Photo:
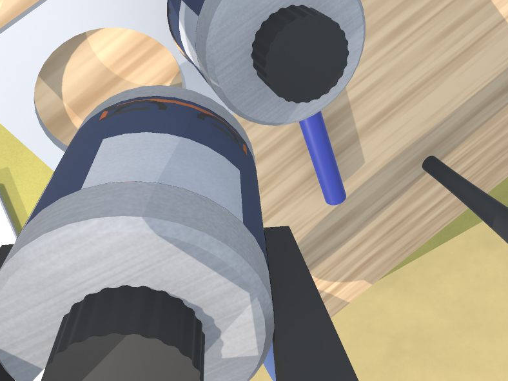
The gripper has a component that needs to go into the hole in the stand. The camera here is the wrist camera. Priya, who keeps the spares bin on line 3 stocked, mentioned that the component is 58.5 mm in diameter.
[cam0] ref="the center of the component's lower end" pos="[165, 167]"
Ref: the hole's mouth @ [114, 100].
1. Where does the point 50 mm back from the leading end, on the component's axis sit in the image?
[146, 270]

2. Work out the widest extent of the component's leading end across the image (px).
170 px

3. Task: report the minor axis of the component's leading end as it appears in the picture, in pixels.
145 px

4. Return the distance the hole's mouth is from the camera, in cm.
22.6 cm

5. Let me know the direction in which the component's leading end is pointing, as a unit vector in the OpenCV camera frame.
[-0.08, -0.46, 0.88]

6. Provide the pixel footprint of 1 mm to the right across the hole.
2.5

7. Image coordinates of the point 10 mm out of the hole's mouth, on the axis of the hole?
[118, 110]

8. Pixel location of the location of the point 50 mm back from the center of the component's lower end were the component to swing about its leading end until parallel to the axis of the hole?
[209, 266]

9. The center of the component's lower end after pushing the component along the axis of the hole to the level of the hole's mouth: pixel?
[133, 97]

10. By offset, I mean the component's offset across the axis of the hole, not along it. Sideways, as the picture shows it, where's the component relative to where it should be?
Too far right

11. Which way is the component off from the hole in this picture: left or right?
right

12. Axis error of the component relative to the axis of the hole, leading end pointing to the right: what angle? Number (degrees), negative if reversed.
16

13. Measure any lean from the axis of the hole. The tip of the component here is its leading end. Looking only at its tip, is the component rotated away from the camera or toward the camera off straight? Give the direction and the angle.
Away from the camera, 6°

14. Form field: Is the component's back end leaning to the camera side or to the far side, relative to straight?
The back end leans 6° to the camera side.

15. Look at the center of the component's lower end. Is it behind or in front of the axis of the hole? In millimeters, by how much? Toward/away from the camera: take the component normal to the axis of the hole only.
Behind, 1.8 mm

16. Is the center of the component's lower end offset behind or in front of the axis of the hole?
Behind
